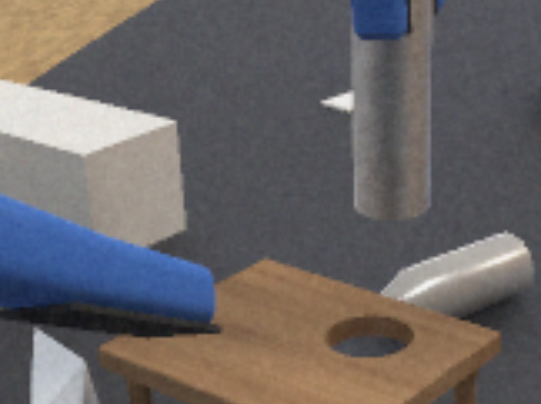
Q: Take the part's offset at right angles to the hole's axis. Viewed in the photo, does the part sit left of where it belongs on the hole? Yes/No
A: No
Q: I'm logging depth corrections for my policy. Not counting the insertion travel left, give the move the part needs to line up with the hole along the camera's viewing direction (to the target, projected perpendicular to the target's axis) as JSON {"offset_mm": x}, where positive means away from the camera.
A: {"offset_mm": -4.0}
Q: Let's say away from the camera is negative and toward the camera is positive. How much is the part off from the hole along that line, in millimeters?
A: -4.0 mm
